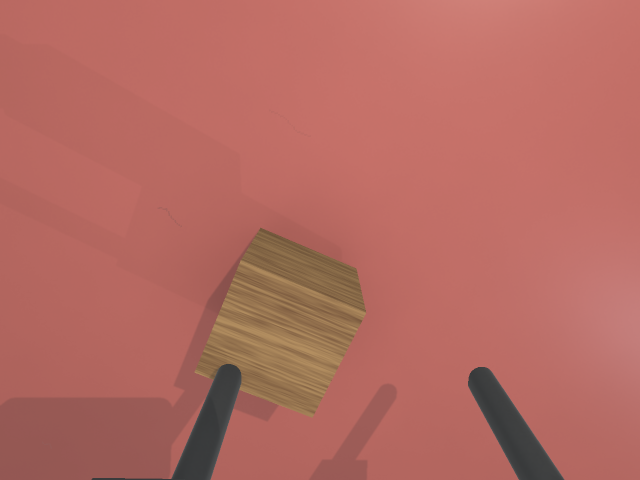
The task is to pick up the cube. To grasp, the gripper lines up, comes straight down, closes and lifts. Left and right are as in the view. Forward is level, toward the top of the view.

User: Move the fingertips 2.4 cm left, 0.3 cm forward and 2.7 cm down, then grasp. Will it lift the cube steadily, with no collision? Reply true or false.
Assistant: true
